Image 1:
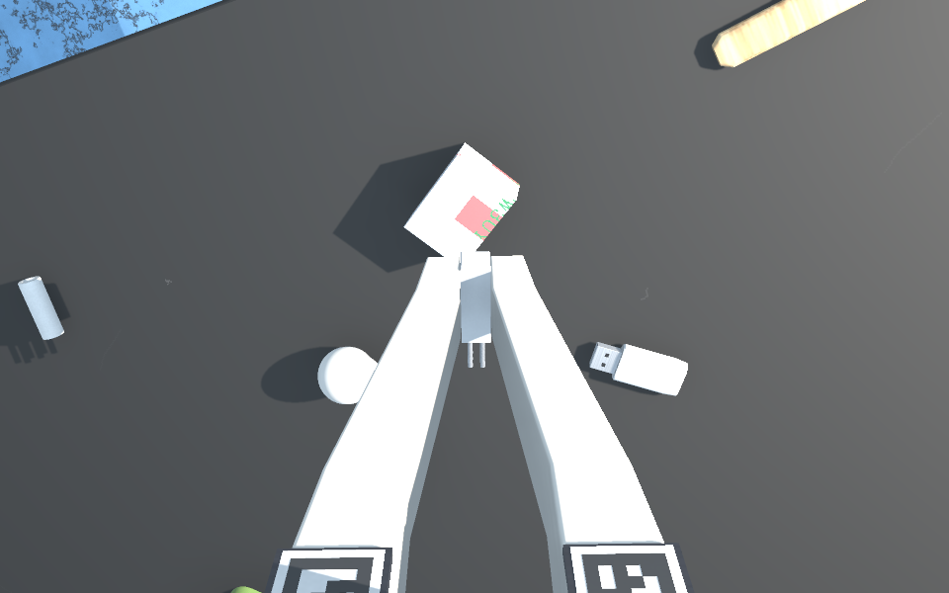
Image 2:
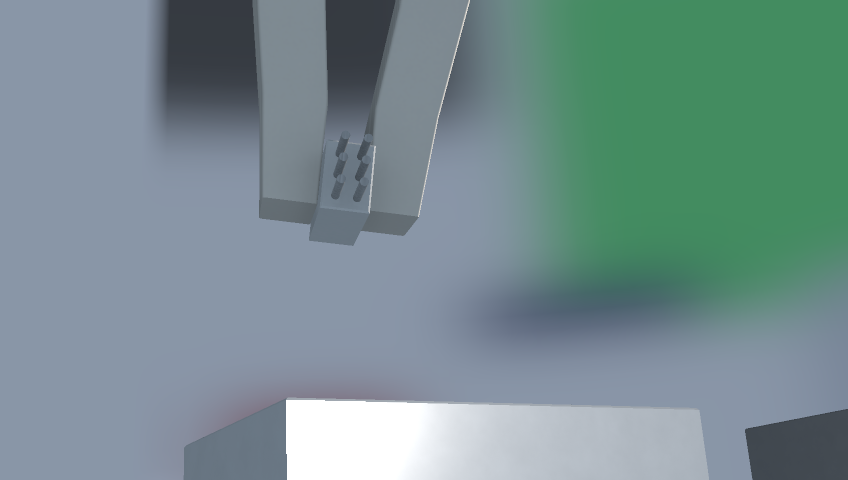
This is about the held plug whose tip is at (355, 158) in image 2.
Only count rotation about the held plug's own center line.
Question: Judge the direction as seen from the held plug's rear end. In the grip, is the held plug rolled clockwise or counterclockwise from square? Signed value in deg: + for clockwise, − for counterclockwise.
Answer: 0.0
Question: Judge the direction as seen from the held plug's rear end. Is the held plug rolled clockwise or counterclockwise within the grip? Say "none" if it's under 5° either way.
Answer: none
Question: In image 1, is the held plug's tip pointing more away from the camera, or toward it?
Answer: away
